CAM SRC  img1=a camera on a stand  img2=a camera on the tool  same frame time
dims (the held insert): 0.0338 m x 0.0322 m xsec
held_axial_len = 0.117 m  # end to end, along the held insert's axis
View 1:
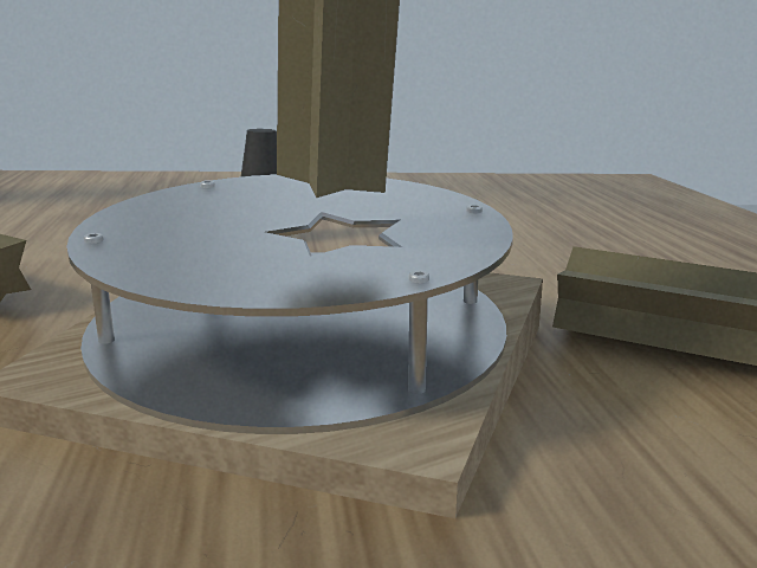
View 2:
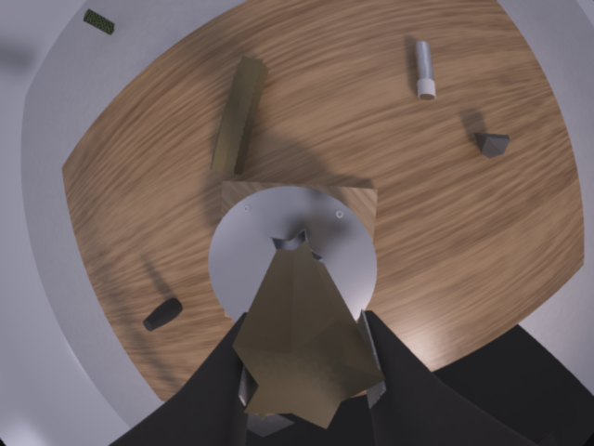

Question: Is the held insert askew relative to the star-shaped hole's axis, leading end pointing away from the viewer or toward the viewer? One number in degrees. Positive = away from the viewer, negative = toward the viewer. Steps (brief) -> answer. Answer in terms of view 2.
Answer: If it were straight, the held insert would be seen about 19° from end-on
It's seen about 13° from end-on
Its back end leans 19 - 13 = 6° toward the viewer, so its leading end points away from the viewer
Final answer: +6

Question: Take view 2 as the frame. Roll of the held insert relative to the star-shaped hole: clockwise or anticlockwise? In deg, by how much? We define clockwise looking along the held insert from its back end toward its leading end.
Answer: anticlockwise, 3 degrees

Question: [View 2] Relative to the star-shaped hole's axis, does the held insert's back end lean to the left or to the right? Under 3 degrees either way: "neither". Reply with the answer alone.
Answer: right

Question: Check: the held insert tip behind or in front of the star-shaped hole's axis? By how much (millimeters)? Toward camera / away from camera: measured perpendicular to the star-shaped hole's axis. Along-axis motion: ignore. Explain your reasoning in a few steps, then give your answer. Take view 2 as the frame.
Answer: View 2: leading end at [298, 263], star-shaped hole at [293, 256]
View 1: leading end at [335, 177], star-shaped hole at [339, 232]
Let g be the gap along the axis, d the offset away from view 2's camera, and s the offset to the right in view 2
s ≈ 4.6 mm
In view 2 it looks 3.7 mm out along the axis: 0.3 g + 0.95 d - 0.04 s = 3.7
In view 1 it looks 16.5 mm out along the axis: 0.95 g + 0.17 d - 0.25 s = 16.5
Solving: g = 18.9 mm, d = -1.9 mm
Final answer: in front, 1.9 mm
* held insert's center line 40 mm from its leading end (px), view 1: [342, 42]
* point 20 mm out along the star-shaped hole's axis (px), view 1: [338, 170]
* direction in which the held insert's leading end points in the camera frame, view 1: [-0.07, 0.88, 0.47]
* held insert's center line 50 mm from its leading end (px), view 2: [299, 287]
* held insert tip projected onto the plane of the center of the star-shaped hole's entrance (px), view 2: [300, 256]
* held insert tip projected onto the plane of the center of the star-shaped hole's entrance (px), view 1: [336, 237]
